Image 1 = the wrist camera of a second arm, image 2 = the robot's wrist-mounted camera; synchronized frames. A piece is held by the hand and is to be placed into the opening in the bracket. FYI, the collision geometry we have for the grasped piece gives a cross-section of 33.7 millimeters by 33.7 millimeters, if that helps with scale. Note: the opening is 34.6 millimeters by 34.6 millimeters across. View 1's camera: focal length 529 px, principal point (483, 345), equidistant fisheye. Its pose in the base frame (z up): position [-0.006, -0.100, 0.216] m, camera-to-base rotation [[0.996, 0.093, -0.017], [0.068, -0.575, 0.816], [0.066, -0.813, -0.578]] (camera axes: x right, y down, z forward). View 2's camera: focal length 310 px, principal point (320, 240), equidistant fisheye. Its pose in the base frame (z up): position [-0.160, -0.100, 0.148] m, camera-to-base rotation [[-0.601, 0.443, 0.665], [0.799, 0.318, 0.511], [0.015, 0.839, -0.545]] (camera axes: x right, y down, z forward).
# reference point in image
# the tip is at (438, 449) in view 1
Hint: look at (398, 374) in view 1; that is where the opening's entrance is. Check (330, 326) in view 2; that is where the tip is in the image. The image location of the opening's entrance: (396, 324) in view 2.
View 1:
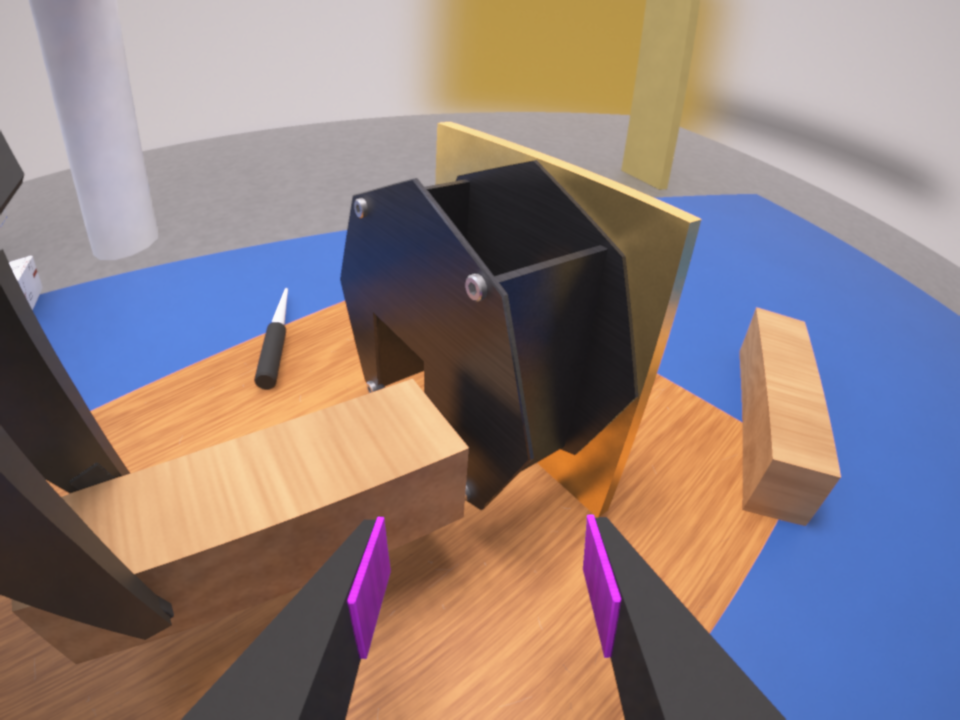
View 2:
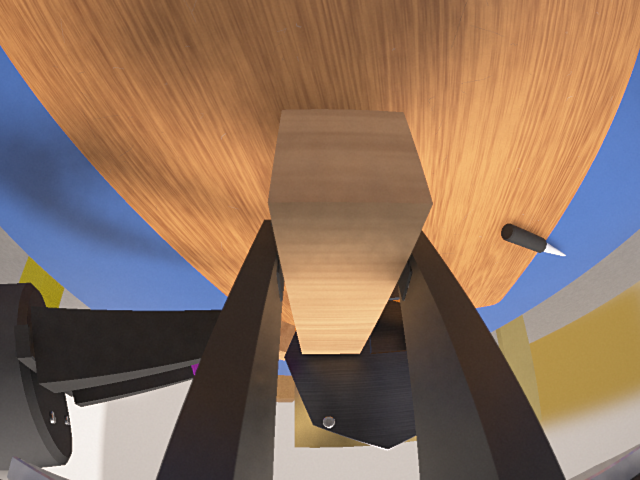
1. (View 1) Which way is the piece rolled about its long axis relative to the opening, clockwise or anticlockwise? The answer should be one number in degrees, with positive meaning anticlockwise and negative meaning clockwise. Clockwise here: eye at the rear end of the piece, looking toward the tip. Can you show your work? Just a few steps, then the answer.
Across its tip, its midline runs from (413, 416) to (465, 485)
Matched to the opening, that would run from (413, 417) to (466, 485)
So it's rolled about 1° clockwise
Final answer: -1

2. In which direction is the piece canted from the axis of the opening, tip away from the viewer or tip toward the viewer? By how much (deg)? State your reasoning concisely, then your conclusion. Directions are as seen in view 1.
If it were straight, the piece would be seen about 67° from end-on
It's seen about 70° from end-on
Its rear end leans 70 - 67 = 3° away from the viewer, so its tip points toward the viewer
Final answer: Toward, 3 deg

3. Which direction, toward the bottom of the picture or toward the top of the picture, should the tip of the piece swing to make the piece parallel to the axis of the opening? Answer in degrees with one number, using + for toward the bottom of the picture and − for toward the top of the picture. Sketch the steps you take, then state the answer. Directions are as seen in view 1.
Tip at (438, 449)
50 mm back along its center line: (289, 506)
If it were straight, that would be at (294, 515)
The difference has a component of 8.8 px toward the top of the picture
At about 3.45 px/mm, that's 8.8 / 3.45 = 2.6 mm
Its rear end leans asin(2.6 / 50) = 3° that way, so its tip points toward the bottom of the picture
Final answer: -3

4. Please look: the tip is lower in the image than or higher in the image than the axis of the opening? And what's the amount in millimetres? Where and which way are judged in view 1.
Lower, 29.1 mm

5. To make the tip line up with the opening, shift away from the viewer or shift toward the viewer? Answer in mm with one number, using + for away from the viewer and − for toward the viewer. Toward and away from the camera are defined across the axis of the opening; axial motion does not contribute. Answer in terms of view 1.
+30.0

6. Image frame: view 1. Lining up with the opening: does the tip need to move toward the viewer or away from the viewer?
Away

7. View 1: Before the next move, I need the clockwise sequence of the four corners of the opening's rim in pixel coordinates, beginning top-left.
(374, 315), (422, 361), (422, 434), (378, 385)

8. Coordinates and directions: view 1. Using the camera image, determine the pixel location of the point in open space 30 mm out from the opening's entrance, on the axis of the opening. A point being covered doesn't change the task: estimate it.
(326, 402)

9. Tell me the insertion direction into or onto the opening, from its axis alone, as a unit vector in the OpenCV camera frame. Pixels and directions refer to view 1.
[0.79, -0.31, 0.53]

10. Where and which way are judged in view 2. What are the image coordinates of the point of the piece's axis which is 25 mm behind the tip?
(332, 312)

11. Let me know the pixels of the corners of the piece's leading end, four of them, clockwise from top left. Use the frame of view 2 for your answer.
(303, 301), (357, 300), (359, 353), (302, 353)

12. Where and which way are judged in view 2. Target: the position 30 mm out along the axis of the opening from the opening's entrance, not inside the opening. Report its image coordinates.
(404, 307)

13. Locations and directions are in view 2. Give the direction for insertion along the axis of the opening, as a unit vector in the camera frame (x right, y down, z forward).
[0.08, 0.54, 0.84]

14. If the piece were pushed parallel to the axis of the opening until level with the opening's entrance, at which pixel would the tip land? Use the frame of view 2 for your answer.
(331, 331)

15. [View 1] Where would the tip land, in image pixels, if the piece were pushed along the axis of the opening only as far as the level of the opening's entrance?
(462, 437)
